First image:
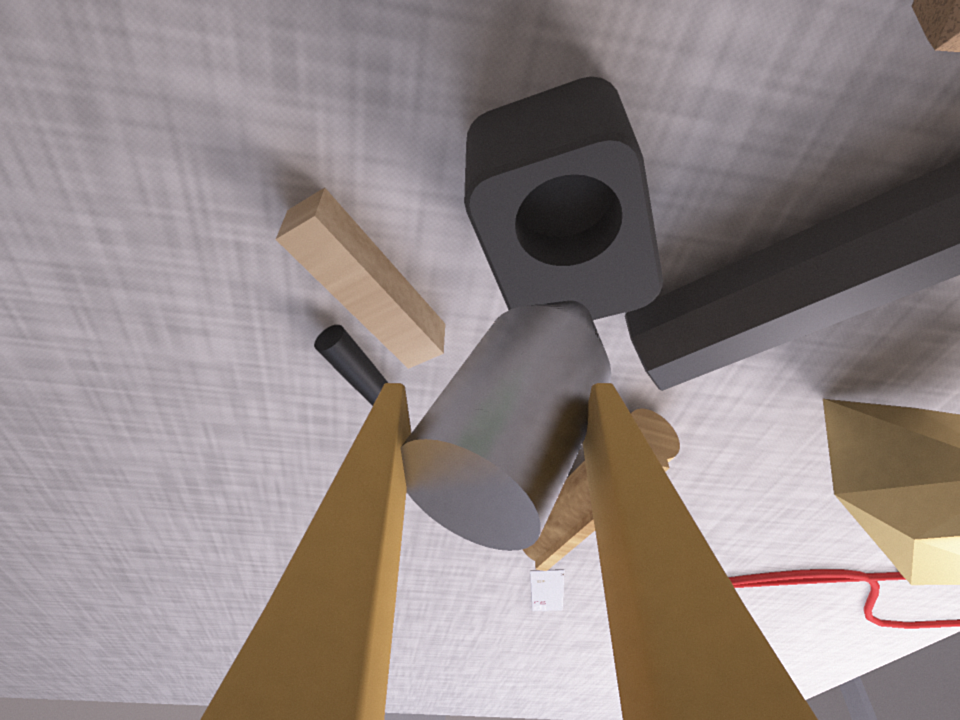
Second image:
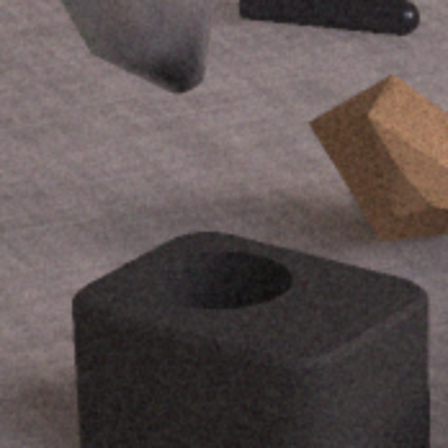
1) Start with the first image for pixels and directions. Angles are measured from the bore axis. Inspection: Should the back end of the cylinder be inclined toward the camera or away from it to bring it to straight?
The back end should be inclined 9.9° away from the camera.
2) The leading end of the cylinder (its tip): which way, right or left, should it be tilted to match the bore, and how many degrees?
Left, 24.9°
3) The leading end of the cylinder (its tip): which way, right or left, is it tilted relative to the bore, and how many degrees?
Right, 24.9°
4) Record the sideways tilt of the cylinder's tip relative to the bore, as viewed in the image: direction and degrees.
Right, 24.9°
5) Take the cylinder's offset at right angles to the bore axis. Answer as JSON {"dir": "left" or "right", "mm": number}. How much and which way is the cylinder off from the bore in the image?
{"dir": "left", "mm": 2}
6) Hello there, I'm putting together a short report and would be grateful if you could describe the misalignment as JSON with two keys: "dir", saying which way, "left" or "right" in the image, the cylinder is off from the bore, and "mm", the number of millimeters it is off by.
{"dir": "left", "mm": 2}
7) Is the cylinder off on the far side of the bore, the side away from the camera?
No
